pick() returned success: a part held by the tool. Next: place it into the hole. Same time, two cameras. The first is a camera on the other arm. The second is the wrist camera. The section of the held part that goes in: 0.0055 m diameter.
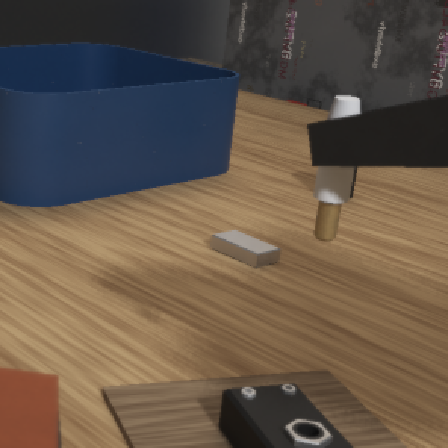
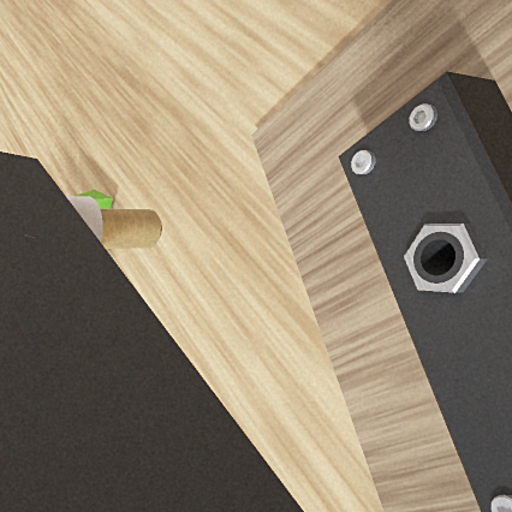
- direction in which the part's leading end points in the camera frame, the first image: [-0.05, 0.92, 0.38]
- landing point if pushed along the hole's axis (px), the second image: (417, 240)
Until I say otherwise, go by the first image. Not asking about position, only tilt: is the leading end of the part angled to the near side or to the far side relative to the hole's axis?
far side
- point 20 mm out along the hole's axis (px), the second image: (350, 254)
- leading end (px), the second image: (154, 228)
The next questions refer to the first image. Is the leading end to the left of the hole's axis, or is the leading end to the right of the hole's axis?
left
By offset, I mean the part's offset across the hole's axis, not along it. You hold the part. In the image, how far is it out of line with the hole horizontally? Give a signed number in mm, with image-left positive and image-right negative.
+4 mm
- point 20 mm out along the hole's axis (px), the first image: (319, 365)
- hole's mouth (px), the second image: (437, 257)
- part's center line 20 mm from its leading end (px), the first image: (336, 162)
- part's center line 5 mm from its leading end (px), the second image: (124, 228)
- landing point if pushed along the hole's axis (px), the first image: (294, 422)
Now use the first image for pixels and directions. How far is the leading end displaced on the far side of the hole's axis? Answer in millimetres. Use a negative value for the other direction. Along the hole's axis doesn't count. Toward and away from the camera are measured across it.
+3
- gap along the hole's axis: 54 mm
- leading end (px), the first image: (324, 238)
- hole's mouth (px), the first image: (308, 430)
